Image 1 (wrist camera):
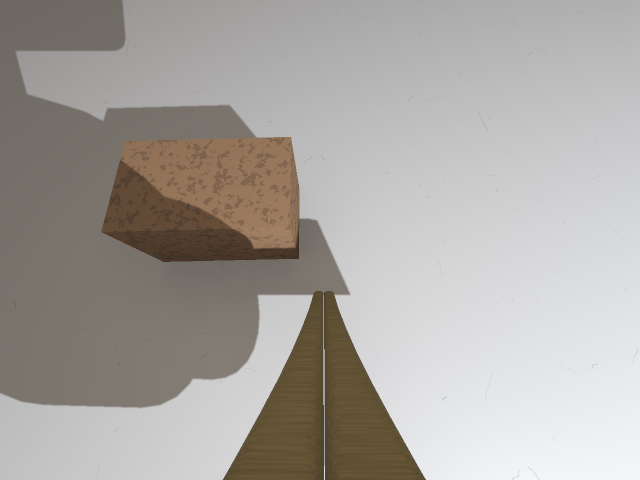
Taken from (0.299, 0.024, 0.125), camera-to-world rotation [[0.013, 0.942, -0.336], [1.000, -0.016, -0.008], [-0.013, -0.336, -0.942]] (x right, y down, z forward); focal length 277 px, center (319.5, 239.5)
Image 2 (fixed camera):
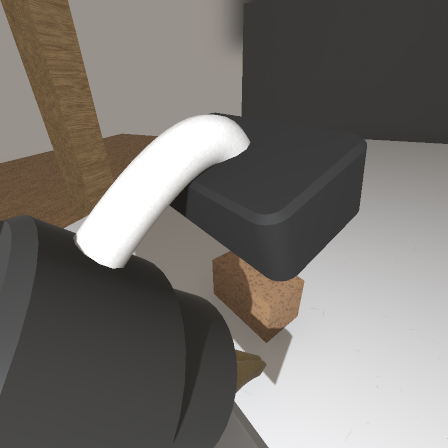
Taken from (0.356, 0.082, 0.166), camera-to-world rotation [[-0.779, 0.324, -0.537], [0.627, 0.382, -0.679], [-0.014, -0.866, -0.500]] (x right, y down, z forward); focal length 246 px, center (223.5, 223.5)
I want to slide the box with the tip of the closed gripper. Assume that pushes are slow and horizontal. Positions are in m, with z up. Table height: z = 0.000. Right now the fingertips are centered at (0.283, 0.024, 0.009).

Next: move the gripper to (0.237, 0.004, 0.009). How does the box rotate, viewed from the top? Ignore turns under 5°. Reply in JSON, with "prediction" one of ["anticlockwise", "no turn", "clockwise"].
{"prediction": "anticlockwise"}
